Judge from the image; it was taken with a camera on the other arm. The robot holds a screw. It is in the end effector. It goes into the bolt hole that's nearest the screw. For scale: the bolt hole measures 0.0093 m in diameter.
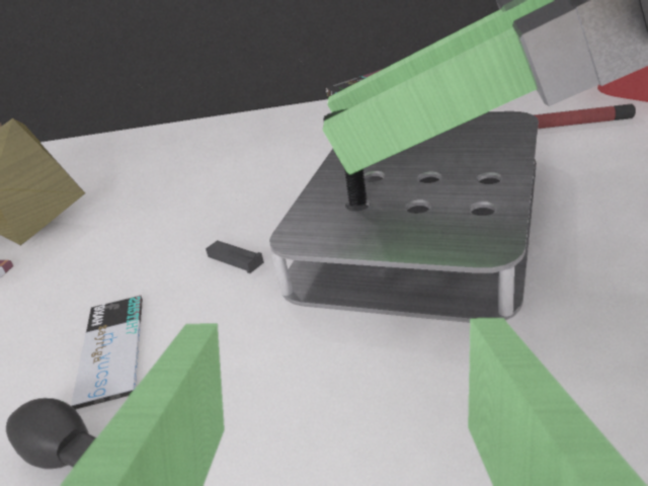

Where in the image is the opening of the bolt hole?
[357, 204]
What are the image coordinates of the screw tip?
[358, 203]
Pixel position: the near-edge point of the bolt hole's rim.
[358, 210]
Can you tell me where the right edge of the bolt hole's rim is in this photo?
[368, 203]
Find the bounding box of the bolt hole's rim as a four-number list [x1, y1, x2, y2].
[346, 199, 368, 210]
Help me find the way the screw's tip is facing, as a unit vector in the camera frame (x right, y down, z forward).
[0.14, 0.88, 0.45]
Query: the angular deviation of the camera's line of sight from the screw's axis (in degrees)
67 degrees
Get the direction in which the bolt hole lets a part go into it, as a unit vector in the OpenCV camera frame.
[0.15, 0.83, 0.54]
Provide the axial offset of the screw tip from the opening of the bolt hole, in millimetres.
0.5 mm
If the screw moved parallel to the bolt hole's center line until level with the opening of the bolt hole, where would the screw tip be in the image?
[358, 204]
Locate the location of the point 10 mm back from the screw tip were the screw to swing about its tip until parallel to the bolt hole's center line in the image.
[355, 182]
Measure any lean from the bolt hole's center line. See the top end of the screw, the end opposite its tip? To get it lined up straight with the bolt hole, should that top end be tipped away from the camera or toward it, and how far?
Toward the camera, 6 degrees.
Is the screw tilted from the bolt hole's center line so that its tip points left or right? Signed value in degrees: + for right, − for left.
-1
